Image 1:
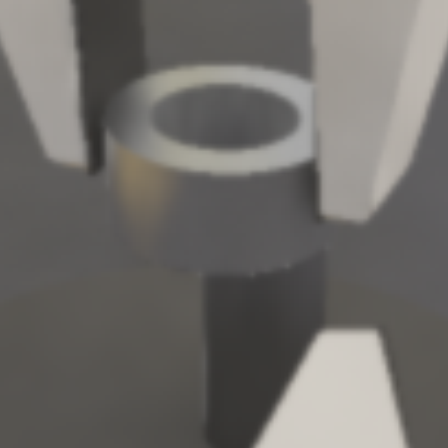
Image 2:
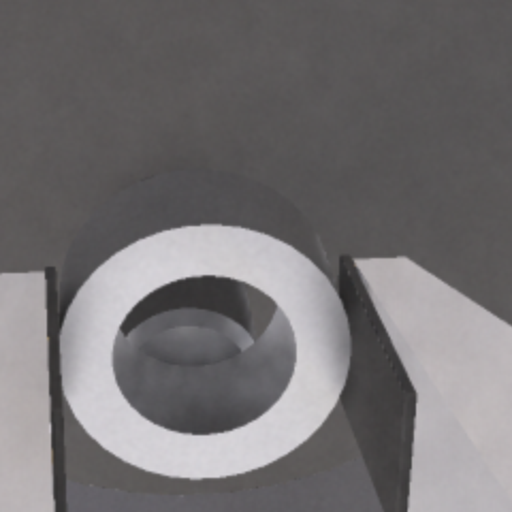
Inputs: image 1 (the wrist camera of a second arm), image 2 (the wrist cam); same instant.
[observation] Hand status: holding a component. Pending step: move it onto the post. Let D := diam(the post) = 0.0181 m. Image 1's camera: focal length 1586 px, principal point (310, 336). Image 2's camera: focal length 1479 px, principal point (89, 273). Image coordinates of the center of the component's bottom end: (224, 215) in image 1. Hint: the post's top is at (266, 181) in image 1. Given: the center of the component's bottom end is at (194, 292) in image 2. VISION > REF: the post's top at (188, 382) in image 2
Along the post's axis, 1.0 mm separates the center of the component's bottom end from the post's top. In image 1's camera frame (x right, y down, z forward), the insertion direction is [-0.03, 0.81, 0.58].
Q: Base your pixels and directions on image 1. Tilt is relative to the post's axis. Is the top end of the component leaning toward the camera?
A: No

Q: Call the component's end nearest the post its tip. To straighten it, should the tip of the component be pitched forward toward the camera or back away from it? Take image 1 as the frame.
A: The tip should be pitched back away from the camera.
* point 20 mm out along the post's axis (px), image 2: (199, 476)
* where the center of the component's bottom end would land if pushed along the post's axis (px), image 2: (193, 288)
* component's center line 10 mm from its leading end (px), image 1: (225, 147)

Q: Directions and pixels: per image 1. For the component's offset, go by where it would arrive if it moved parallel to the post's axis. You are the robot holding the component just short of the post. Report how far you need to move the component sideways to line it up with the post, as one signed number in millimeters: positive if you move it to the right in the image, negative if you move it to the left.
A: +6 mm
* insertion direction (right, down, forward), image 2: [0.00, -0.43, 0.90]

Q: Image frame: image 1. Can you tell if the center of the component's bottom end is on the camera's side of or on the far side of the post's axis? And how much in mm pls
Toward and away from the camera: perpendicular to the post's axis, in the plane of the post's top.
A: camera's side, 11 mm

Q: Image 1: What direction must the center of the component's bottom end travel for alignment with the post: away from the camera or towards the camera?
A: away
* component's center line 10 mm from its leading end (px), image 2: (201, 336)
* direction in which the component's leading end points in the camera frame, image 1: [-0.04, 0.83, 0.56]
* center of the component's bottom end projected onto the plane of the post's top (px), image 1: (224, 222)
